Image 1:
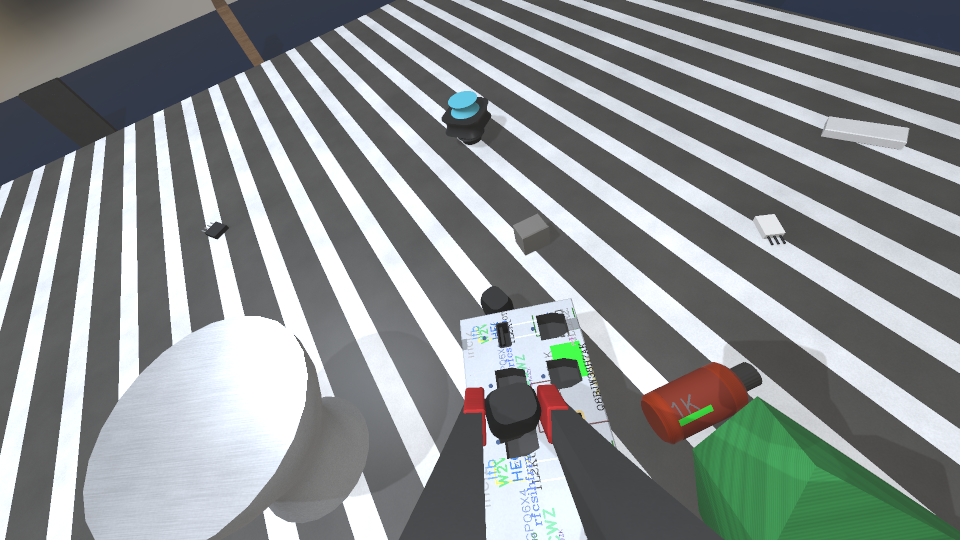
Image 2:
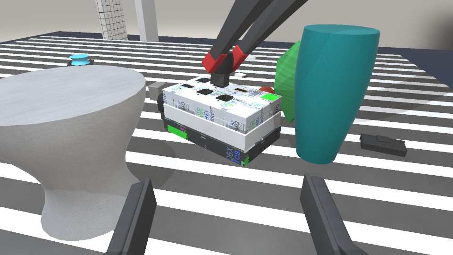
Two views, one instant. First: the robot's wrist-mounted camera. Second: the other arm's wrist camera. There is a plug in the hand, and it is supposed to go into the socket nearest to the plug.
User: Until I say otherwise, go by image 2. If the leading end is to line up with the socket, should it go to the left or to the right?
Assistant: Right

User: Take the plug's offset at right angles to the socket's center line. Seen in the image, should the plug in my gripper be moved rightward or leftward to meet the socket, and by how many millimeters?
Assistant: Rightward, 4 mm

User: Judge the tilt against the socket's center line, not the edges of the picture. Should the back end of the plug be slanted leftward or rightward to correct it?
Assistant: It should be slanted leftward.

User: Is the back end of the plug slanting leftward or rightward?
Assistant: It slants rightward.

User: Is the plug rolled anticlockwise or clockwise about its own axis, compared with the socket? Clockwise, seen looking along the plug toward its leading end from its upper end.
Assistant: Anticlockwise

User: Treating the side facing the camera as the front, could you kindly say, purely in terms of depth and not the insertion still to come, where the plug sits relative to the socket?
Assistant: Behind it

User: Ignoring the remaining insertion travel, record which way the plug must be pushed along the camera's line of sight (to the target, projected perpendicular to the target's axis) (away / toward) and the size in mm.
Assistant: Toward, 1 mm

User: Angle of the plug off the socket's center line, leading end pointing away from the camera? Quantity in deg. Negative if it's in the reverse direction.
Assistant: -5

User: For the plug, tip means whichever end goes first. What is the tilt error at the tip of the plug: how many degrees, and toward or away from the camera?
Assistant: 5° toward the camera

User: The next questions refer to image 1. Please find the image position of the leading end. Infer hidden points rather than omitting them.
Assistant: (511, 421)

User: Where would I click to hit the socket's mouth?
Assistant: (520, 438)

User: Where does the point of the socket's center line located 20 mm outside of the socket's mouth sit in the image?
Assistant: (515, 427)

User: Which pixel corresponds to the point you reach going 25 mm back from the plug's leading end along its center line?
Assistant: (512, 405)

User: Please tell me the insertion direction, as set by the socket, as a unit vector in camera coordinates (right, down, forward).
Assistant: [0.19, 0.56, 0.80]

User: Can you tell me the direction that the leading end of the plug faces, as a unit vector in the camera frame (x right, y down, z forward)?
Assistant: [0.05, 0.56, 0.82]

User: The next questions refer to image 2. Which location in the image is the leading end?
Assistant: (220, 84)

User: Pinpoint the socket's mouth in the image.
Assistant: (225, 97)

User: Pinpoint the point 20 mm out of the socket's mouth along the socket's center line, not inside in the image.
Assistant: (225, 76)

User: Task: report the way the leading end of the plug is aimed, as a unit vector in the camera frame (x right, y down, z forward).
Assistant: [-0.12, 0.91, 0.39]

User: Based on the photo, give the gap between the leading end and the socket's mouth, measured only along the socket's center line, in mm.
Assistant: 13 mm

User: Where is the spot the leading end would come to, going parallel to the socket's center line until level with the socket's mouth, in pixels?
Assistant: (220, 97)

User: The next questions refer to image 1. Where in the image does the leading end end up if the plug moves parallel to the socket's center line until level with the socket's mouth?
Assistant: (515, 428)

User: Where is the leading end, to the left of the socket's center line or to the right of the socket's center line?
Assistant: Left
